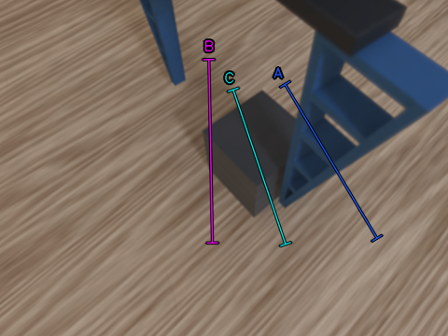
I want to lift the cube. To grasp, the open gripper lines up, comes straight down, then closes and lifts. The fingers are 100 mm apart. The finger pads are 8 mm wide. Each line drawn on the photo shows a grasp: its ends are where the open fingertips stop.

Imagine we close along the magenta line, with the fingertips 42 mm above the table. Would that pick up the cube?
No
